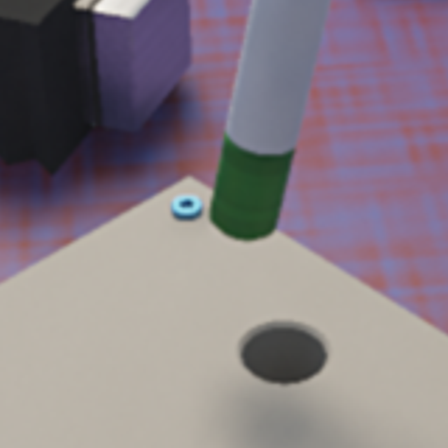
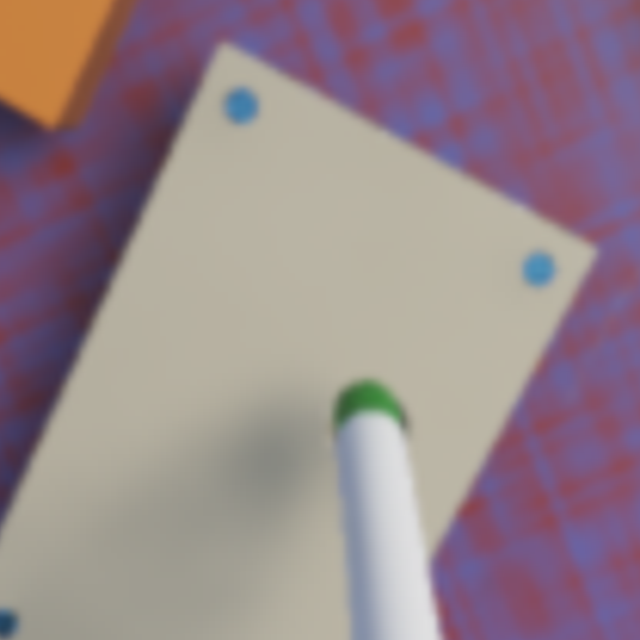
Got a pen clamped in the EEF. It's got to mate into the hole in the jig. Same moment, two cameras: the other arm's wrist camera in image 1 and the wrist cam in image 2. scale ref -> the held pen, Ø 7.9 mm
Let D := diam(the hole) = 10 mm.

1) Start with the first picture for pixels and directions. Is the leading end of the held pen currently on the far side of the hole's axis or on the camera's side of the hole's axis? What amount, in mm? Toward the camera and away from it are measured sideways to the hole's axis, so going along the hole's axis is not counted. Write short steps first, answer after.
Leading end at (241, 225), hole at (283, 351)
Gap along the axis ≈ 17.2 mm
Pushed straight in, it lands at (244, 340)
Its miss has a component of 11.3 px away from the camera
Scale that way ≈ 5.71 px/mm
Offset = 11.3 / 5.71 = 2.0 mm
Answer: Far side, 2.0 mm
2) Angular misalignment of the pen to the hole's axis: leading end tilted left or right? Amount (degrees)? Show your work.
Leading end at (241, 225)
20 mm back along its center line: (274, 77)
If it were straight, that would be at (237, 76)
The difference has a component of 37.0 px right
At about 9.52 px/mm, that's 37.0 / 9.52 = 3.9 mm
Its rear end leans asin(3.9 / 20) = 11° that way, so its leading end points left
Answer: Left, 11°
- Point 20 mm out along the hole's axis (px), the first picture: (282, 216)
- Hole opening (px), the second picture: (367, 428)
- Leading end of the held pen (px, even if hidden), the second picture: (365, 409)
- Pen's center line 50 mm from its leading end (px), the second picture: (387, 578)
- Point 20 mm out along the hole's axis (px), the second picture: (361, 454)
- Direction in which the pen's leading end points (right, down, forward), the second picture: [-0.03, -0.49, 0.87]
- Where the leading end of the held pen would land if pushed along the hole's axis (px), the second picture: (370, 389)
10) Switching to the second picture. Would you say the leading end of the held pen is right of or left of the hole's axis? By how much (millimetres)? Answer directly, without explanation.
Right, 0.4 mm
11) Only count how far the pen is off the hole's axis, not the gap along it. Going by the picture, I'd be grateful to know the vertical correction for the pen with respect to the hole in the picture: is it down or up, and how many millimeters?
Down, 5.0 mm
